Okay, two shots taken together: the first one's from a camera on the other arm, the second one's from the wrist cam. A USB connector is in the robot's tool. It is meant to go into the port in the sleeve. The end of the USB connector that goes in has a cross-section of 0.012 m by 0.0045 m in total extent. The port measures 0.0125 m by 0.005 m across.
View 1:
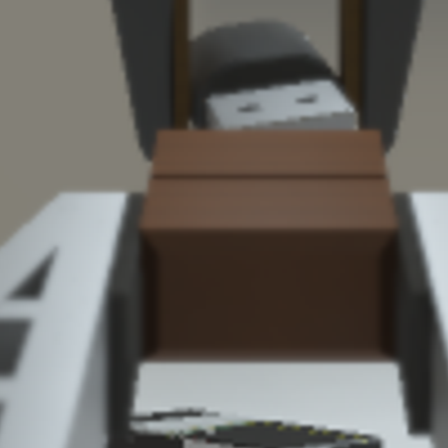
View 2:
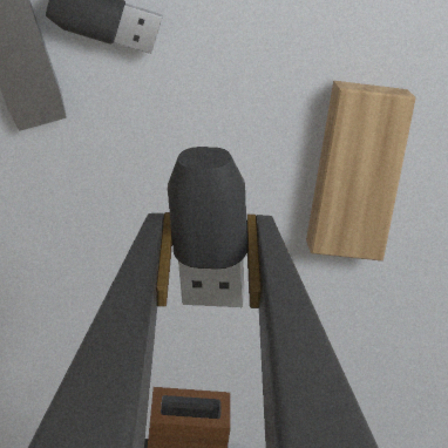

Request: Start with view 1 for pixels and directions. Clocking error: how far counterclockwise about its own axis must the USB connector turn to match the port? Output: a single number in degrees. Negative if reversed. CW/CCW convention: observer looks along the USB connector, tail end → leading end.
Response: 7
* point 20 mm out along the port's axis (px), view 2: (199, 337)
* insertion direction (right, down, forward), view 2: [-0.11, 0.88, 0.46]
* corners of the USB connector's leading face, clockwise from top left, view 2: (185, 289), (244, 292), (242, 308), (181, 305)
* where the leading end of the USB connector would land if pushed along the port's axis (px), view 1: (295, 233)
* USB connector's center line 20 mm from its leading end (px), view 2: (208, 217)
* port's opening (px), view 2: (191, 407)
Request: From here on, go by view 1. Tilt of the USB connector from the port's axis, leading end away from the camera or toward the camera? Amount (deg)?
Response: 1 degree away
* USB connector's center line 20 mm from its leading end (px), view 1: (258, 91)
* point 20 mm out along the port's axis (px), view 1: (268, 125)
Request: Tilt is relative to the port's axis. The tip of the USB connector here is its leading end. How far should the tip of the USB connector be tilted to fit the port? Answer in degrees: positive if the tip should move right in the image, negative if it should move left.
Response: -9°
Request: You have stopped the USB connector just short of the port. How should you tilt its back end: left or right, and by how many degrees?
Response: Right, 9°
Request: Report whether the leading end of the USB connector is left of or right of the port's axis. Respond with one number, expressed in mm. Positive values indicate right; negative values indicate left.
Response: 2
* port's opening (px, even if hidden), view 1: (268, 188)
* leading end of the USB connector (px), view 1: (291, 144)
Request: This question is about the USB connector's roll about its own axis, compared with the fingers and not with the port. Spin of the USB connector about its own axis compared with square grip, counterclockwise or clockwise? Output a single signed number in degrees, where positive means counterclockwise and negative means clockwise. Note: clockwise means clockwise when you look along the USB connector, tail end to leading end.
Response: -7
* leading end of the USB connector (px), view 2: (213, 298)
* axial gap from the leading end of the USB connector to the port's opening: 27 mm
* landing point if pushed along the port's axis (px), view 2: (201, 394)
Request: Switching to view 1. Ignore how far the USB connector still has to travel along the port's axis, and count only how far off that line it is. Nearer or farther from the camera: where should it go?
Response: nearer
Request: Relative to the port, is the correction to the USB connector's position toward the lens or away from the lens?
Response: Toward the lens
